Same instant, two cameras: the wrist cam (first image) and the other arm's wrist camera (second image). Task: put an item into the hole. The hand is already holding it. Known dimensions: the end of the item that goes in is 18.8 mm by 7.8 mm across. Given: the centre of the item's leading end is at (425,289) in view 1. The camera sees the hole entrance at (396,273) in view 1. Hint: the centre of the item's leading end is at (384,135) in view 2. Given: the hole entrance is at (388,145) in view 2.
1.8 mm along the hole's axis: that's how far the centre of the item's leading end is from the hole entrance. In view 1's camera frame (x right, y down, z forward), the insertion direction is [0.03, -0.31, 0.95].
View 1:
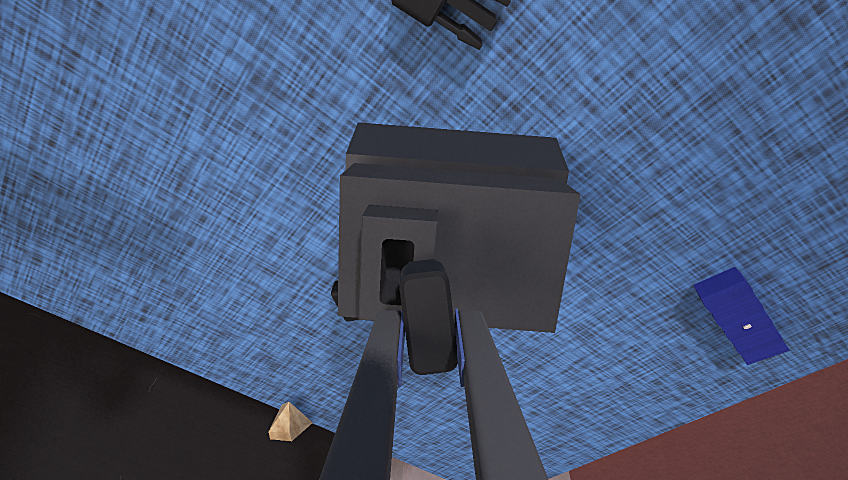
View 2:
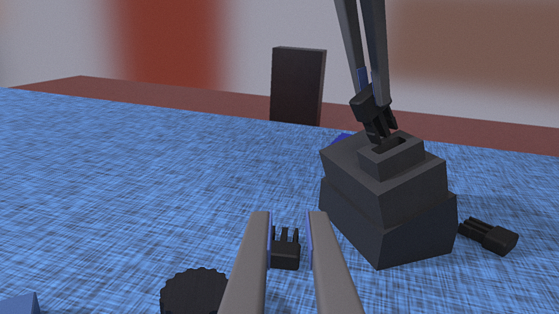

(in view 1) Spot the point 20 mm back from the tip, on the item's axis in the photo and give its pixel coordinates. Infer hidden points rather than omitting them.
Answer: (427,309)
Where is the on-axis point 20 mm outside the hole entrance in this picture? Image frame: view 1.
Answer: (389,304)
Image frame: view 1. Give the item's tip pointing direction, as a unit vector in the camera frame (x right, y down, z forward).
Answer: [-0.03, -0.13, 0.99]
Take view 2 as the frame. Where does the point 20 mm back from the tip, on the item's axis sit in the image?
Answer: (373,108)
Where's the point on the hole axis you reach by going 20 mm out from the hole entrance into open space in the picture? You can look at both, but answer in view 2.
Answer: (383,114)
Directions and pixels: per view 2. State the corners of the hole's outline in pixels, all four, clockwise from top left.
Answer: (370,149), (398,135), (408,140), (379,154)
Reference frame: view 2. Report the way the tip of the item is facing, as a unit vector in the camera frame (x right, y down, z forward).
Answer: [0.46, 0.76, 0.47]
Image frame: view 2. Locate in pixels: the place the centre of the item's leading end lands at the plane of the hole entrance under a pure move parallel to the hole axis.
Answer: (385,138)
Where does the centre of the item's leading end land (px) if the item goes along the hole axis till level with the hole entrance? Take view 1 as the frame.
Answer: (425,286)
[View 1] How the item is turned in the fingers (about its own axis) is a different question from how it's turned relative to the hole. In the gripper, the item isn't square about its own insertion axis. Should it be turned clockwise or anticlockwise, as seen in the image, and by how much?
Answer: clockwise, 7°
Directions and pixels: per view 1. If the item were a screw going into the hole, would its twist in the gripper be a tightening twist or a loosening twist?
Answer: It would be a loosening twist of 7 degrees.
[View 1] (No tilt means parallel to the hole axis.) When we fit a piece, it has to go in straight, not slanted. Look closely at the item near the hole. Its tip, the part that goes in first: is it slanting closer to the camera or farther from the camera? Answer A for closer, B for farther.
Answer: B
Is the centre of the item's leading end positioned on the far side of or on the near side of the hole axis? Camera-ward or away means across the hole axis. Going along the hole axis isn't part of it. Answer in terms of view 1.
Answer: far side
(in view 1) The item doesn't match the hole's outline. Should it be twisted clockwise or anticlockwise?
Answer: clockwise
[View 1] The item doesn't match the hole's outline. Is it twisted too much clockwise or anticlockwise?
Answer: anticlockwise
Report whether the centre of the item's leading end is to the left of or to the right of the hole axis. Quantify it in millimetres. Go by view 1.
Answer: right, 8.7 mm
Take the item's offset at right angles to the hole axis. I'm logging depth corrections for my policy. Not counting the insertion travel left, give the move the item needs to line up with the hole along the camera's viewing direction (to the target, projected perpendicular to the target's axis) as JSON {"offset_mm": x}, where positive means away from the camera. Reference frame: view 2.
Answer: {"offset_mm": -9.1}
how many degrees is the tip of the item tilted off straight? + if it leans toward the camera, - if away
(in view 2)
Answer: -4°
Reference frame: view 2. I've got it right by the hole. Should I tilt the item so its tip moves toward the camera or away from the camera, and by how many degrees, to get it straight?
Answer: Tip toward the camera, 4°
